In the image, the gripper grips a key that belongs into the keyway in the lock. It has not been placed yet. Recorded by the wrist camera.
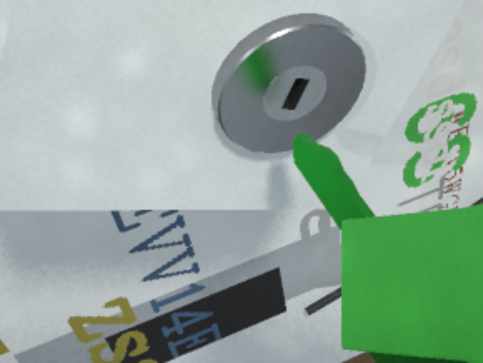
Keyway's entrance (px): (295, 94)
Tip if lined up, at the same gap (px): (311, 120)
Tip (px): (300, 138)
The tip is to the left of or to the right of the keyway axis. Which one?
Left
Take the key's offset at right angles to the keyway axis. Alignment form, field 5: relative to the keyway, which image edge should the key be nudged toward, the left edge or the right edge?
Right edge
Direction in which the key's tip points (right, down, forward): [-0.51, -0.73, 0.45]
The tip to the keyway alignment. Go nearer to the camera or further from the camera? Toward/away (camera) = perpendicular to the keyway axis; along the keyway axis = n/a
Nearer
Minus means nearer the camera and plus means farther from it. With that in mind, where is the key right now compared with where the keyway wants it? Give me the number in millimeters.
+2.5 mm
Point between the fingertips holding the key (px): (391, 284)
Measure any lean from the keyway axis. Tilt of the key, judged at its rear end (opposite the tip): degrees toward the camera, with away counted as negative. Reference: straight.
-2°
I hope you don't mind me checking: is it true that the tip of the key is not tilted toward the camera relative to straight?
No
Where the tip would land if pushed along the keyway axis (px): (284, 111)
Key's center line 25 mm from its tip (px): (368, 232)
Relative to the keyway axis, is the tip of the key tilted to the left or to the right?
Left
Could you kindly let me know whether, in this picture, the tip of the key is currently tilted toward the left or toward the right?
The tip is tilted toward the left.
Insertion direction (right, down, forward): [-0.46, -0.75, 0.48]
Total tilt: 4°
